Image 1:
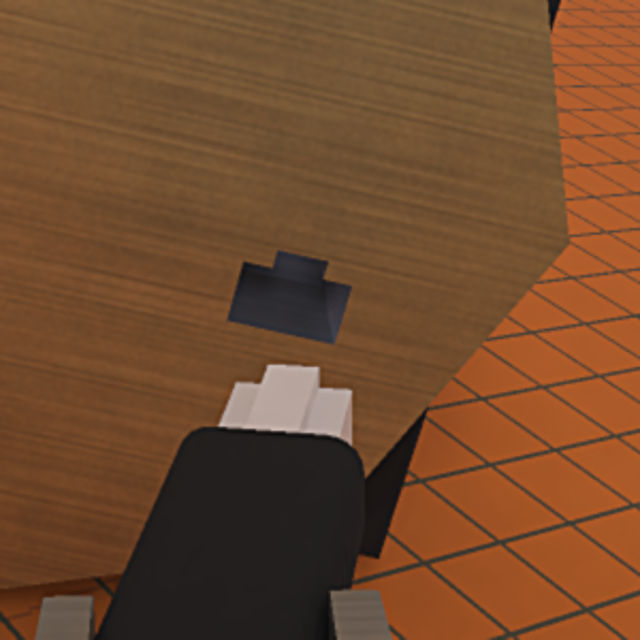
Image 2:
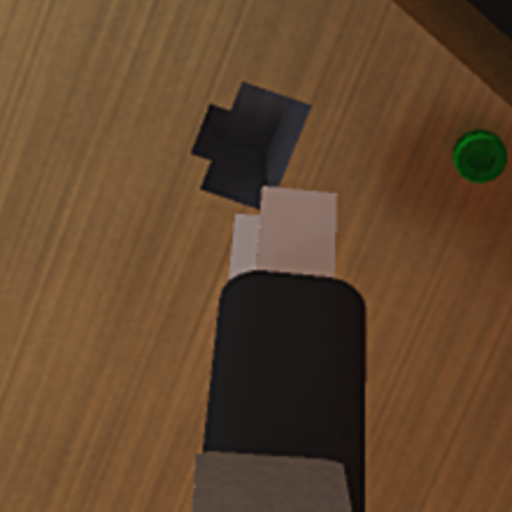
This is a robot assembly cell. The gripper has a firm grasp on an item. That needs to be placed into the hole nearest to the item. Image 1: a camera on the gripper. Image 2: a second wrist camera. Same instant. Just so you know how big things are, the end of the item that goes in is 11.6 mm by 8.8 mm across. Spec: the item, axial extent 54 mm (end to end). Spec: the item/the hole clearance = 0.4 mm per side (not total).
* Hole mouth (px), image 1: [289, 303]
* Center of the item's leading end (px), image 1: [294, 415]
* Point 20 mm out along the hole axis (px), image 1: [304, 390]
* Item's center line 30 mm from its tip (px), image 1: [243, 572]
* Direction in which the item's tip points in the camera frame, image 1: [0.23, -0.26, 0.94]
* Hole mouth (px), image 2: [255, 147]
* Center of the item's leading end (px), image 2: [294, 240]
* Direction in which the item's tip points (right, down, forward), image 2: [0.10, -0.50, 0.86]
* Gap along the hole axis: 19 mm
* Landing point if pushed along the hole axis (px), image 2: [288, 159]
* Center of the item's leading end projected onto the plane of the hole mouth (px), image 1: [281, 331]
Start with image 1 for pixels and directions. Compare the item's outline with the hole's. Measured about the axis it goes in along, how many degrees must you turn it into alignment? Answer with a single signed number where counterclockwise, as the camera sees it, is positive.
-16 degrees
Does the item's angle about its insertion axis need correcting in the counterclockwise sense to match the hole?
No.
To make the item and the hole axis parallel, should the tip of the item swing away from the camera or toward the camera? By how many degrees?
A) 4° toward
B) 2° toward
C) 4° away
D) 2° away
A
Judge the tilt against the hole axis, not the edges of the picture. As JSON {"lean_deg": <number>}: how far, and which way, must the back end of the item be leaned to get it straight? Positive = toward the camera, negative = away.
{"lean_deg": -4}
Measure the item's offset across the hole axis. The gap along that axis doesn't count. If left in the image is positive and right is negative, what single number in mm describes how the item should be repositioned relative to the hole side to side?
-1 mm
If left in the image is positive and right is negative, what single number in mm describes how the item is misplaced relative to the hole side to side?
+1 mm
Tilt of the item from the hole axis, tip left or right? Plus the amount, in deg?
Right, 12°
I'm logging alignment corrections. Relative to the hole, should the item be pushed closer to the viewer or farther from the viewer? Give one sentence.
It should be pushed closer to the viewer.
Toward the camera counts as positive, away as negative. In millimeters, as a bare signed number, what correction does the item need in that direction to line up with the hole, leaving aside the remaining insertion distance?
3
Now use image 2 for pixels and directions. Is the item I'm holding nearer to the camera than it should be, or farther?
It's farther than it should be.
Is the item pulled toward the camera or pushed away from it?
pushed
